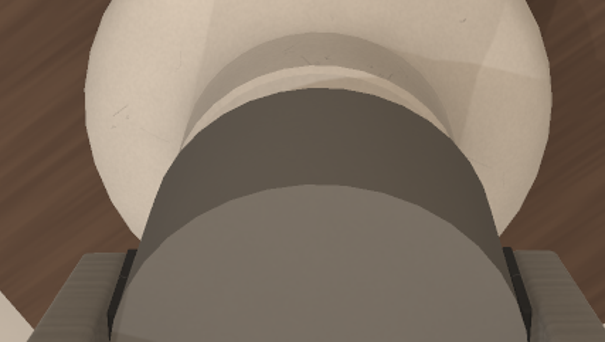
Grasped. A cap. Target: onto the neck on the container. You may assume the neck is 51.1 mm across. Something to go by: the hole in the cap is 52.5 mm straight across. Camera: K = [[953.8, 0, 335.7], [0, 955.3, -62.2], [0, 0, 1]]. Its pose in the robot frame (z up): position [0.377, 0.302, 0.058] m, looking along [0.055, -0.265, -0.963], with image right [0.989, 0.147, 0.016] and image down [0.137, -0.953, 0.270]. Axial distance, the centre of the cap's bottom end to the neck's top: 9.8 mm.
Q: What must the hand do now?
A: Shift the cap 1 mm closer to the camera. Then guide it straight on.

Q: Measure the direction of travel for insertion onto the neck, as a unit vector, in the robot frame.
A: [0.00, 0.00, -1.00]

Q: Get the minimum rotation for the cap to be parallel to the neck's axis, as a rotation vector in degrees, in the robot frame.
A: [0, 1, 0]

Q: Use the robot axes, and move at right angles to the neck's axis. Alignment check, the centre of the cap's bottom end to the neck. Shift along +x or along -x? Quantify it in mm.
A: 1 mm -x
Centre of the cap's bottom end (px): [321, 245]
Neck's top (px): [318, 205]
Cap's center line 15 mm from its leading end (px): [320, 305]
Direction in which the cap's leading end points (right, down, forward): [0.00, -0.27, 0.96]
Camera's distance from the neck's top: 17.0 cm
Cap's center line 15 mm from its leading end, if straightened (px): [321, 305]
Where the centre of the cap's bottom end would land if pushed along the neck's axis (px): [321, 212]
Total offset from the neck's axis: 1 mm
